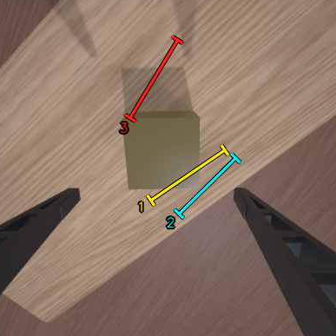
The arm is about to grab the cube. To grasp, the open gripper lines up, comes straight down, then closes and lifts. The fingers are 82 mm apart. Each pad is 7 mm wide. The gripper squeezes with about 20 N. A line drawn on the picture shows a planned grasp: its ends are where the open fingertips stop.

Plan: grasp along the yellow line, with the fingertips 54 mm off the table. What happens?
It slips out as the fingers close.
